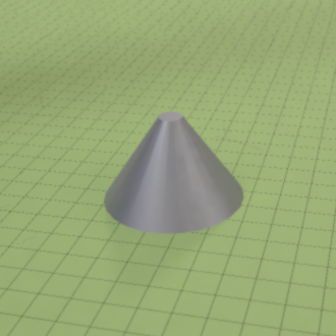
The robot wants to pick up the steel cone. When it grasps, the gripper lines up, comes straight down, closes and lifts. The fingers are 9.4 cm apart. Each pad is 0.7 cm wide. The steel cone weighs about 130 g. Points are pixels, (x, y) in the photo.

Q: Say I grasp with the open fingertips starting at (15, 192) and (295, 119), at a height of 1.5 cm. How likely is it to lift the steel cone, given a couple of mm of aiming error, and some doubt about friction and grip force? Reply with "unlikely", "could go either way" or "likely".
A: could go either way
